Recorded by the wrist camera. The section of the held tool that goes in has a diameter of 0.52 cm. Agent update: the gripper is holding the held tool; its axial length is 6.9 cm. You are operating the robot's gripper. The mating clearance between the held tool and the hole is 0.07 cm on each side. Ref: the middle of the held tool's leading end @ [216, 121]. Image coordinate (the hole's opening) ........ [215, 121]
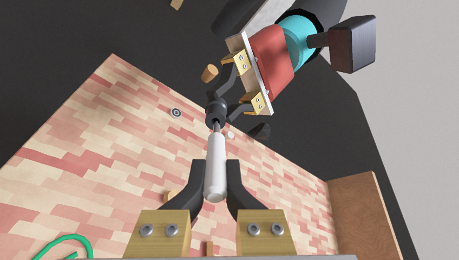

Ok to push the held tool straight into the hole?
Not yet. Move the held tool 0.9 mm left and 2.1 mm farther from the camera. Then push it straight in.
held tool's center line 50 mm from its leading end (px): [215, 167]
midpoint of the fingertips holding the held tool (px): [216, 166]
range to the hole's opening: 14.4 cm
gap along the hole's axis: 3.1 mm
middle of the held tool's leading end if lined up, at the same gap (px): [215, 123]
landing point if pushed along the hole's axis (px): [216, 119]
